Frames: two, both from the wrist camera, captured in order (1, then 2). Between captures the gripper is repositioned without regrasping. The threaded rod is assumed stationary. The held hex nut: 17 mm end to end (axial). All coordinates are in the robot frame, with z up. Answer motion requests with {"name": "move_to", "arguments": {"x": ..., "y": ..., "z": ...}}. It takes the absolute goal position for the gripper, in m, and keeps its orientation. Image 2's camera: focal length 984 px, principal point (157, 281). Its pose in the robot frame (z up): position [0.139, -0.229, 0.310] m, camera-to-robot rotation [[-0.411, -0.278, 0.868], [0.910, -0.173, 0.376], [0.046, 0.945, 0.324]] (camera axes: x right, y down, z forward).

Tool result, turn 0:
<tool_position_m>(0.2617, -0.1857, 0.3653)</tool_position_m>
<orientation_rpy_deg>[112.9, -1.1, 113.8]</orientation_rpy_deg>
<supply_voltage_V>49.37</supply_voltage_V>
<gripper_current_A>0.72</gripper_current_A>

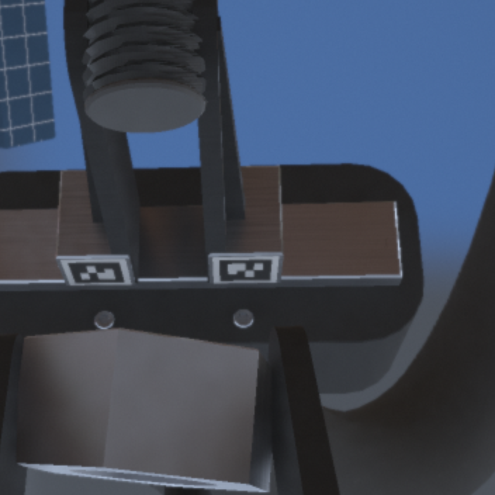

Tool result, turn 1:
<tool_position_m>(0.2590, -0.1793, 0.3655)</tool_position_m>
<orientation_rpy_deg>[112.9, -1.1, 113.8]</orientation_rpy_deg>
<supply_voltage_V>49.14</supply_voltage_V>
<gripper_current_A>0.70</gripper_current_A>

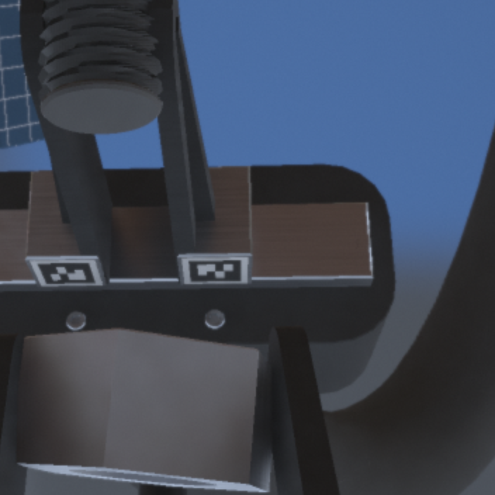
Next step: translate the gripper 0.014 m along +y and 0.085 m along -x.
{"name": "move_to", "arguments": {"x": 0.1740, "y": -0.1653, "z": 0.3655}}
